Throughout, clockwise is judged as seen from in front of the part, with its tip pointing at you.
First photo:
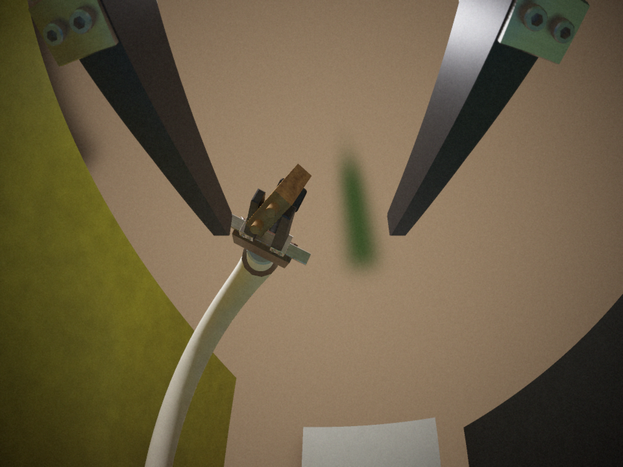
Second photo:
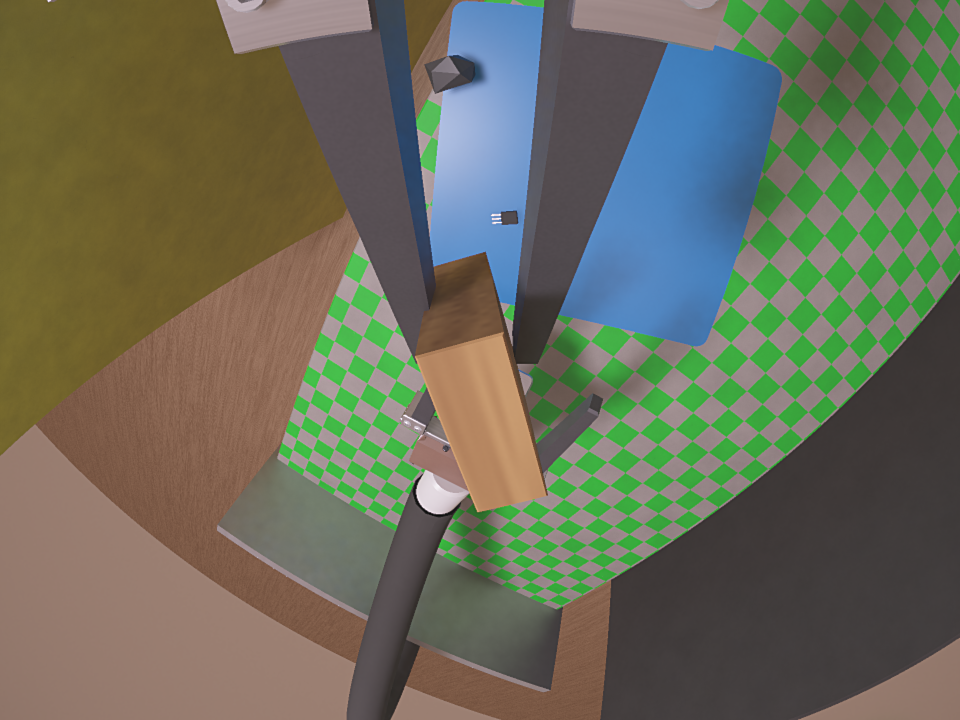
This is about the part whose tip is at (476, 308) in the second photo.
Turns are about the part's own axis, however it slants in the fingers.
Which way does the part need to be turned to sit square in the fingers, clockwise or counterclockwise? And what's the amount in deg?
15.6 deg counterclockwise
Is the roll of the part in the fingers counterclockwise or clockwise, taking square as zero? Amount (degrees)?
15.6 deg clockwise
